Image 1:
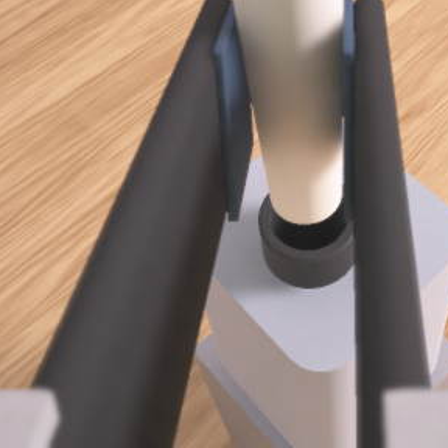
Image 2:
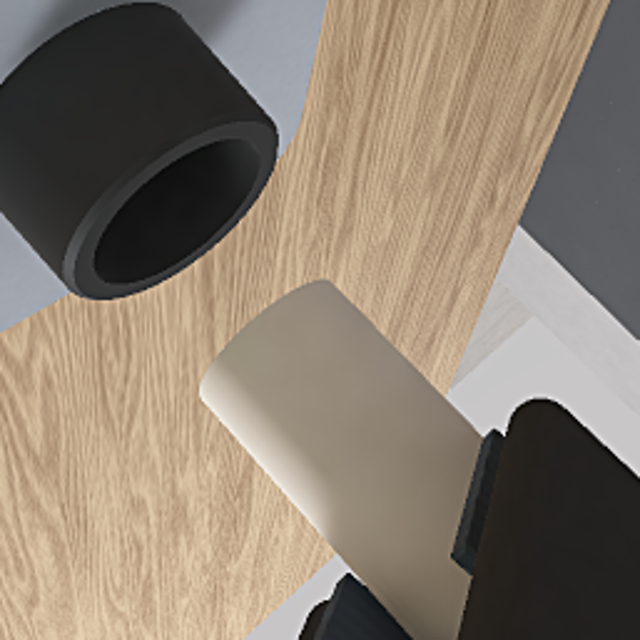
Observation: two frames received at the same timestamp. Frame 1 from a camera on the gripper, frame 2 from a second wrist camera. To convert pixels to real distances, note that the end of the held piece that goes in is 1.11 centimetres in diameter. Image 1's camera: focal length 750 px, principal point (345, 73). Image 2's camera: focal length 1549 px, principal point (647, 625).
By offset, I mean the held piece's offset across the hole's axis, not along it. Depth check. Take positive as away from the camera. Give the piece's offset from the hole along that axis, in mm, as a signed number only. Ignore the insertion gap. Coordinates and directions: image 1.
-2.6
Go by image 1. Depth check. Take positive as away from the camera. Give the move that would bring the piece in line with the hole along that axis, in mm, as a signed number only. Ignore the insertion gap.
+2.6
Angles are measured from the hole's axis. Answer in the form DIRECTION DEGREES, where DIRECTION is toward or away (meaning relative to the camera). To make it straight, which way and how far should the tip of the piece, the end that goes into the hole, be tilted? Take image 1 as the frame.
away 2
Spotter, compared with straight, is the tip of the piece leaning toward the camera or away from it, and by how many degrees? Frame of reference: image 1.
Toward the camera, 2°
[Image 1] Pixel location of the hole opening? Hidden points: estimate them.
(308, 215)
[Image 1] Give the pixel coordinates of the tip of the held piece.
(305, 193)
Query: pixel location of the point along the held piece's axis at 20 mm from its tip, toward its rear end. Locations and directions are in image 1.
(297, 96)
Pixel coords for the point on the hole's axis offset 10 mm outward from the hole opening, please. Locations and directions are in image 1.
(306, 177)
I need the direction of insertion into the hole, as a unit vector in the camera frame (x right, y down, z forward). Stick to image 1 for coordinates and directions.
[0.00, 0.67, 0.74]
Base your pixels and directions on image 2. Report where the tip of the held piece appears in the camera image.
(267, 341)
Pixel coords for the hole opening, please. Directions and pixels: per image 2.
(179, 213)
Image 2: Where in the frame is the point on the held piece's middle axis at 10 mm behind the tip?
(387, 470)
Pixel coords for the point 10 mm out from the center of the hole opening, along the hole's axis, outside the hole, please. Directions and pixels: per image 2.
(291, 341)
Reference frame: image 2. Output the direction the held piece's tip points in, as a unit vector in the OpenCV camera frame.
[-0.68, -0.73, -0.02]
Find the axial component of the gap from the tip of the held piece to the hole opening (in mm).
9.8 mm
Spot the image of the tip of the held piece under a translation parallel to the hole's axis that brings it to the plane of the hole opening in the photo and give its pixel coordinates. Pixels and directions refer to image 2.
(153, 211)
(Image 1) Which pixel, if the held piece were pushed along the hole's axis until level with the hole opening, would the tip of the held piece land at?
(308, 230)
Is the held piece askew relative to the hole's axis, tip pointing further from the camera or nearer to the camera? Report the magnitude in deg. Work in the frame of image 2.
nearer, 2°
